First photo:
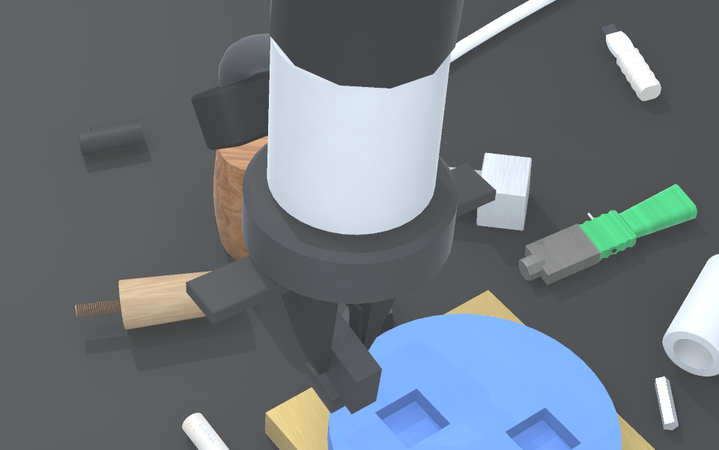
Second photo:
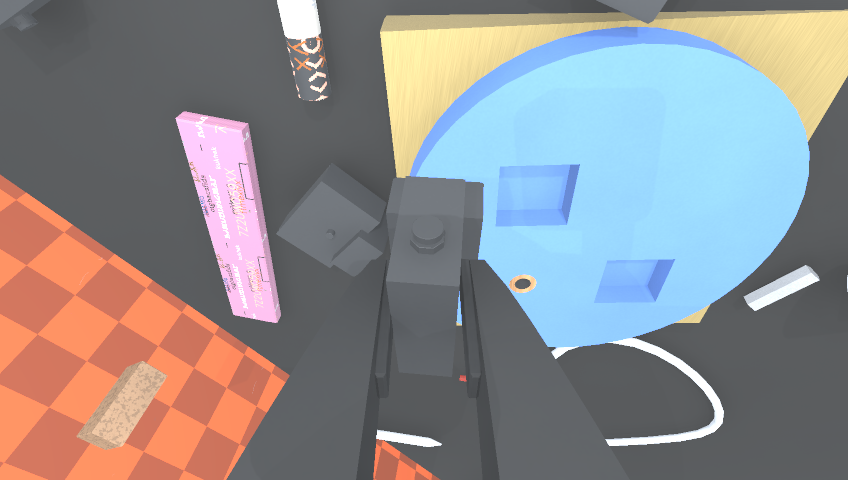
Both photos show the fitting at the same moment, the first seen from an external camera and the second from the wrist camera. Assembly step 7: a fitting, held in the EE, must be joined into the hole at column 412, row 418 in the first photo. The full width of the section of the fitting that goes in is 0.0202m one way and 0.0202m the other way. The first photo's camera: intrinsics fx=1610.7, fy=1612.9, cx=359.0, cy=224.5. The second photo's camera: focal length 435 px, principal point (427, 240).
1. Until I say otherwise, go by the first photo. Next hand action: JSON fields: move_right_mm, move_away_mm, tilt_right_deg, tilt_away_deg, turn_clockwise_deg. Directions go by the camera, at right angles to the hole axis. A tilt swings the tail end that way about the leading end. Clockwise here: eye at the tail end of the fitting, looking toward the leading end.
{"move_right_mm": 32.6, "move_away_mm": 7.8, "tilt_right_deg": -2, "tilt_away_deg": 9, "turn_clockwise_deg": -3}
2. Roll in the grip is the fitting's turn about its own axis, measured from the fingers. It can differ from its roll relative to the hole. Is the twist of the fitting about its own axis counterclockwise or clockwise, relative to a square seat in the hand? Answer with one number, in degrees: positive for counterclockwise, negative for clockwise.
0.5
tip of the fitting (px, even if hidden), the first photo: (337, 385)
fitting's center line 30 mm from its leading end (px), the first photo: (343, 347)
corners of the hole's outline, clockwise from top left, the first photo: (374, 412), (416, 388), (450, 423), (408, 448)
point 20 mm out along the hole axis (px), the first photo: (416, 388)
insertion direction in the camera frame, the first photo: [-0.06, 0.70, 0.71]
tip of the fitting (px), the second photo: (438, 209)
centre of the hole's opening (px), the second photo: (535, 197)
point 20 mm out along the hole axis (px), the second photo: (546, 241)
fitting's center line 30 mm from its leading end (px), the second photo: (426, 318)
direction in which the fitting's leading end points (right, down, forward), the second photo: [0.09, -0.76, 0.64]
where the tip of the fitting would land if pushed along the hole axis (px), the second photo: (438, 153)
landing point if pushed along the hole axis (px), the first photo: (334, 423)
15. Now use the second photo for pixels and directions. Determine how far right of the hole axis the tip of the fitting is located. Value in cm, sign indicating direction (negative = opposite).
-2.62
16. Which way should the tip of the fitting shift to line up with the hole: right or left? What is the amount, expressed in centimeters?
right, 2.62 cm
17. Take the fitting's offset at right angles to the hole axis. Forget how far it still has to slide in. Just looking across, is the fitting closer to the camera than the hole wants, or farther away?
closer
